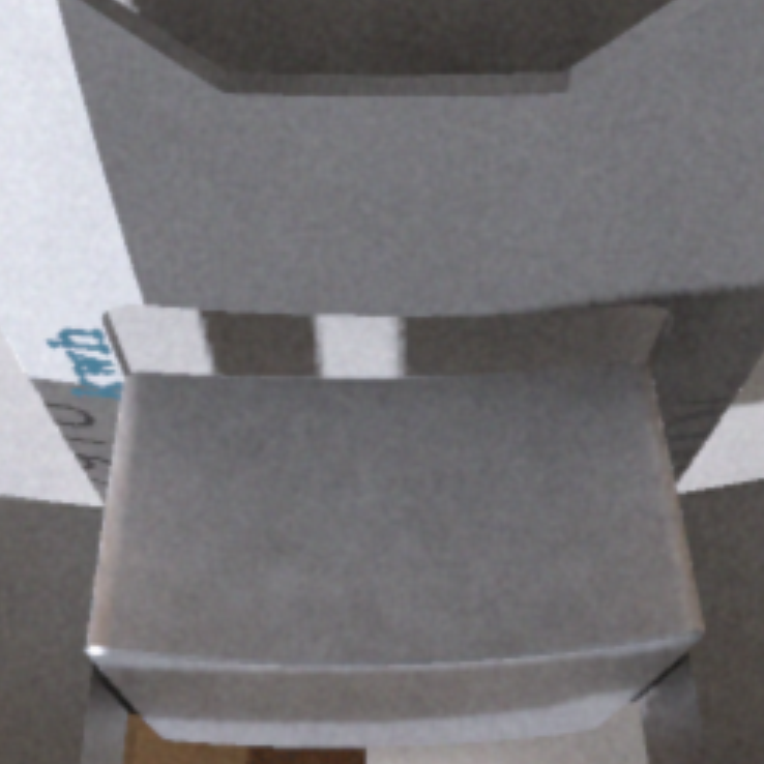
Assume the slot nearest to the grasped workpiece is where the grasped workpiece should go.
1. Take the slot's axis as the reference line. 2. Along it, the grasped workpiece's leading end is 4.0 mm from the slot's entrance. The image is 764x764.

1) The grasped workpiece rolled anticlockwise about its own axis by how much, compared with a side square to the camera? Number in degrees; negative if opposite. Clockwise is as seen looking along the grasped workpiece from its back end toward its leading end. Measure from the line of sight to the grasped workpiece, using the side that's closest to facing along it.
-2
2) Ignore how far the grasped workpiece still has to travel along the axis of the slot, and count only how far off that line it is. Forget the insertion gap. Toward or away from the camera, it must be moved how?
Toward the camera
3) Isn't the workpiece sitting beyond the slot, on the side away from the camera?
Yes
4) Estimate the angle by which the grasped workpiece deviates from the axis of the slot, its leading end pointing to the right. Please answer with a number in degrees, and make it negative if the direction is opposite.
-2
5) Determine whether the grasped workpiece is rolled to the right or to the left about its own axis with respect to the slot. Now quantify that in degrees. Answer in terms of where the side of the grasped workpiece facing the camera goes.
Right, 1°
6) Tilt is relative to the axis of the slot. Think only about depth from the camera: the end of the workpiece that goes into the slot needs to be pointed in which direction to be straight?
Toward the camera
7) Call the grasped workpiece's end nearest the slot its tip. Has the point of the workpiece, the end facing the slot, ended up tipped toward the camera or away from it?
Away from it
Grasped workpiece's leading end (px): x=381, y=474
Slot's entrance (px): x=384, y=425
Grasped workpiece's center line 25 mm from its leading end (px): x=388, y=711
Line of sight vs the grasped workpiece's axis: 67°
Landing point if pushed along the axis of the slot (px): x=382, y=438
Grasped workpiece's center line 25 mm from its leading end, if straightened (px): x=377, y=713
